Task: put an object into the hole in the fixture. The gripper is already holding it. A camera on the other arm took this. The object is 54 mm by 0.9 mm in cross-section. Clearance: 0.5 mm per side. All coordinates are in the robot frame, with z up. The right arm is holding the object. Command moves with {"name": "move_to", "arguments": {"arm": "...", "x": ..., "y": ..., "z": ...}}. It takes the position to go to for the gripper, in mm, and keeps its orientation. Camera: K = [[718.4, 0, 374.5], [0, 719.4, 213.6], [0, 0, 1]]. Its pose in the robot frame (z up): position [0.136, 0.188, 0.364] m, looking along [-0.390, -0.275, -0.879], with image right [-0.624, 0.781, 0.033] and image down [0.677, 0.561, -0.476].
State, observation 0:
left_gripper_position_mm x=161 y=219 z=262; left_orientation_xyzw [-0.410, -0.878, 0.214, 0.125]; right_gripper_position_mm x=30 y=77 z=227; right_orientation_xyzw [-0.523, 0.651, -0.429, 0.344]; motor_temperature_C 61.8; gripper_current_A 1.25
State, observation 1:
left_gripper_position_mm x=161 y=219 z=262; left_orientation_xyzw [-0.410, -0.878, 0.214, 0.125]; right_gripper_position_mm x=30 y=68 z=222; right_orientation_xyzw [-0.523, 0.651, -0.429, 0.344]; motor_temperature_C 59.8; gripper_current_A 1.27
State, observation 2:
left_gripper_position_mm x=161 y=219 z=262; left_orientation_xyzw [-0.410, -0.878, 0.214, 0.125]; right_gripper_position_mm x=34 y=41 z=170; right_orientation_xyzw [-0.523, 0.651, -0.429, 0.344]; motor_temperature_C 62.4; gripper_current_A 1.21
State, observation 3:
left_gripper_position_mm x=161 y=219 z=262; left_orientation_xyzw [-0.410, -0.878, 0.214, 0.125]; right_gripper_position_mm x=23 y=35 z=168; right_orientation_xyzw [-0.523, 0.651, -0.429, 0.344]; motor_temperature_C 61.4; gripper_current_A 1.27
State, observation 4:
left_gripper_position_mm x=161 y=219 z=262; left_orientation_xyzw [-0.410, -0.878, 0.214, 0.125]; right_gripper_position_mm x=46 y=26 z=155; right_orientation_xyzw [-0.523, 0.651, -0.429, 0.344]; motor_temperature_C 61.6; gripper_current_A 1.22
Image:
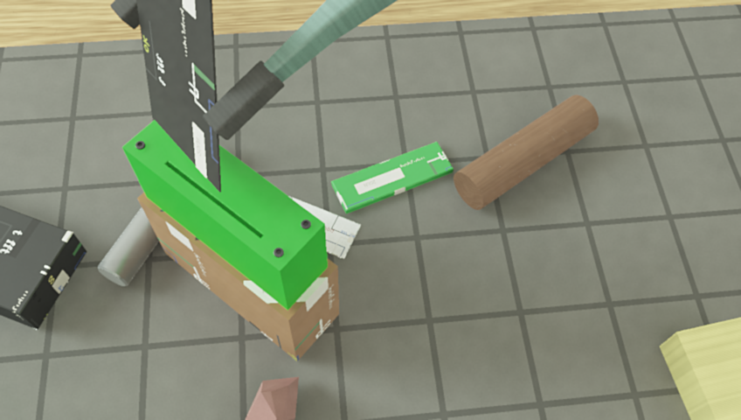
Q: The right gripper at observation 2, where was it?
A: x=34 y=41 z=170
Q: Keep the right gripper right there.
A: {"name": "move_to", "arguments": {"arm": "right", "x": 46, "y": 26, "z": 155}}
